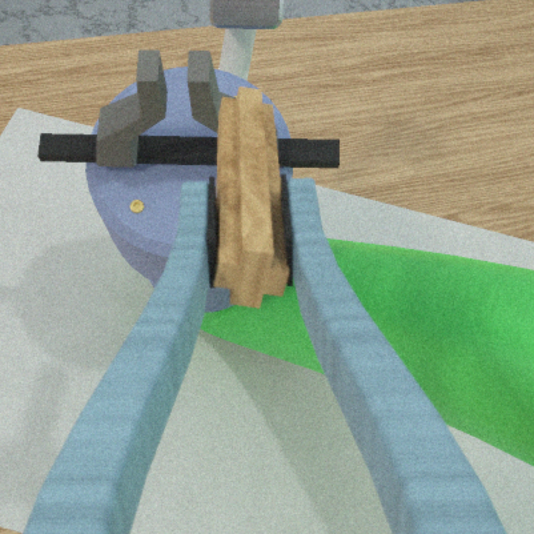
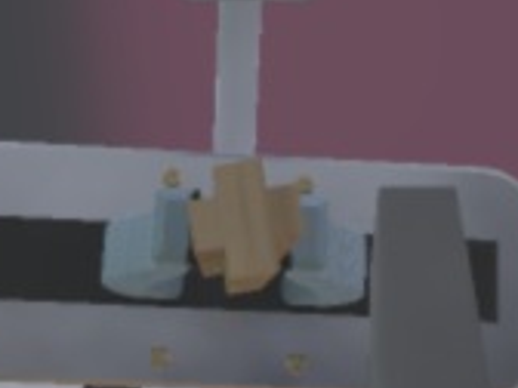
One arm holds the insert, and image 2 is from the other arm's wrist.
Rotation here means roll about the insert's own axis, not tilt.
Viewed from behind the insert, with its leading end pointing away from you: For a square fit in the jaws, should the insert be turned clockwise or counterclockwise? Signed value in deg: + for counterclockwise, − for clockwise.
13

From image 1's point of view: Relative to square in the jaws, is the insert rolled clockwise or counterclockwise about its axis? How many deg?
13° clockwise

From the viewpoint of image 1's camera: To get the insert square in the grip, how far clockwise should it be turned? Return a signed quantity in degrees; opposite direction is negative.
-13

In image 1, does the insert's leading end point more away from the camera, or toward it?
away
